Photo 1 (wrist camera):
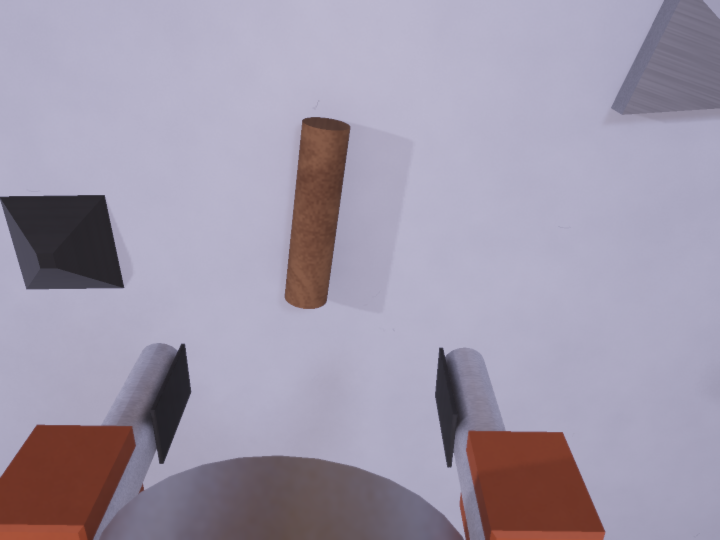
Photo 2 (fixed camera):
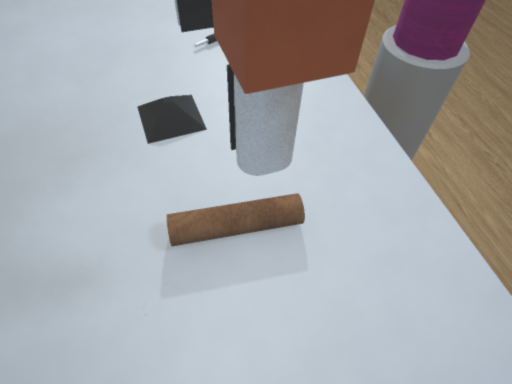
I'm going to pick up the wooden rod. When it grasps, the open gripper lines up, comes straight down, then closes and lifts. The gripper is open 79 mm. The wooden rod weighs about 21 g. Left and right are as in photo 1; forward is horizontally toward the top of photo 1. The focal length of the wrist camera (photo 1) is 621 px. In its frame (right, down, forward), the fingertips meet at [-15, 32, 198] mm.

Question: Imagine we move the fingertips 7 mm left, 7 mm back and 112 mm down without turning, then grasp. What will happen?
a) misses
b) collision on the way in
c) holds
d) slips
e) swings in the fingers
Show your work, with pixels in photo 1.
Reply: Open fingertips: [231, 243] and [395, 246]
Their height above the table: 18 mm
Way in: clear.
The fingers overlap it by 4 mm from their tips.
They meet a corner or a slope.
That's too steep for friction to hold.
Answer: d

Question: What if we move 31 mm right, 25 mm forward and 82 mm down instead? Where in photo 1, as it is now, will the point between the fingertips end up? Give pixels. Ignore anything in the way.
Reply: [397, 203]

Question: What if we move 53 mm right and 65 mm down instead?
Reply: [453, 275]

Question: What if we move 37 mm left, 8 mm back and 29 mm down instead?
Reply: [217, 342]

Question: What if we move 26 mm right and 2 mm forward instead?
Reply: [395, 364]

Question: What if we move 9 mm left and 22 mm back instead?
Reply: [289, 423]

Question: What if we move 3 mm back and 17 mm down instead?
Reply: [316, 347]

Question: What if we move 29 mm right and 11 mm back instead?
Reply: [403, 397]
